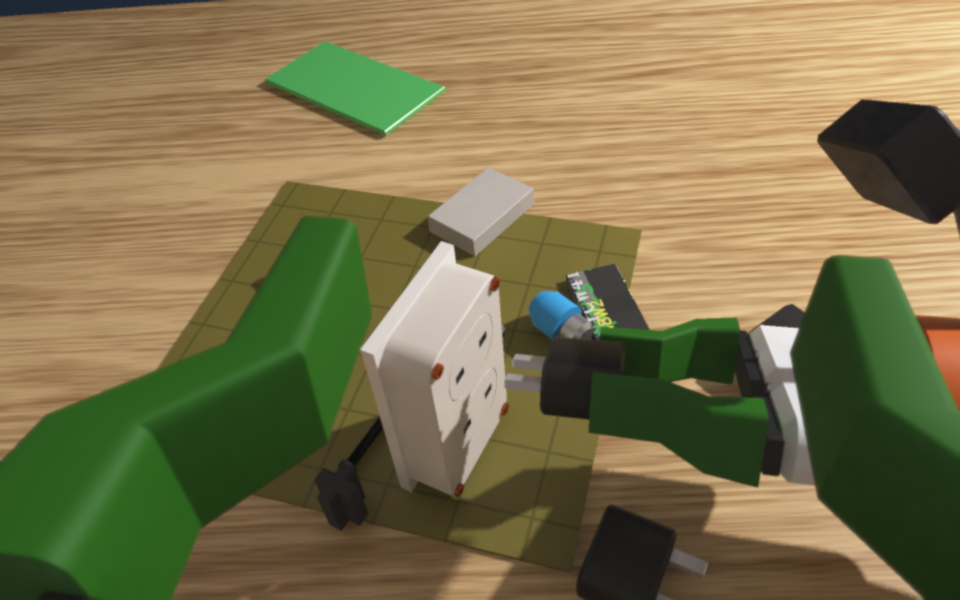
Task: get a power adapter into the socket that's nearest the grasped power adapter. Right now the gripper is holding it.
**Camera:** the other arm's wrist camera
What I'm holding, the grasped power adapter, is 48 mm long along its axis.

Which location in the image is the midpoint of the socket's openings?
[471, 357]
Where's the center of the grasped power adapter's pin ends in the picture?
[509, 370]
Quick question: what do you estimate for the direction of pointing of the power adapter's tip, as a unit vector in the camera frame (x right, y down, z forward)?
[-0.98, -0.08, 0.19]
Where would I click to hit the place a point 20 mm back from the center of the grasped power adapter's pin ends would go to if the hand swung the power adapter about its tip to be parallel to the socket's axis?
[552, 385]
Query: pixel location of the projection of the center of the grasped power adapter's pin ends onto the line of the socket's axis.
[509, 370]
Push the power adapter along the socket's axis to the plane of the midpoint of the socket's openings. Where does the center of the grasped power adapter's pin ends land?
[471, 356]
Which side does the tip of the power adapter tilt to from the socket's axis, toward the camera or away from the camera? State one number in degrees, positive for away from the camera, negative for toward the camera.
-8
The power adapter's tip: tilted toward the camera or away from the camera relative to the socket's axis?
toward
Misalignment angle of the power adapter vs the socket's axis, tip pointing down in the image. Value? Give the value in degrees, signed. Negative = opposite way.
14
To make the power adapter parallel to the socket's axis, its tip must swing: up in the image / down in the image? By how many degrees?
14 degrees up
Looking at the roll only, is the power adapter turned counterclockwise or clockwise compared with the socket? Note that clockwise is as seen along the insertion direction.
clockwise
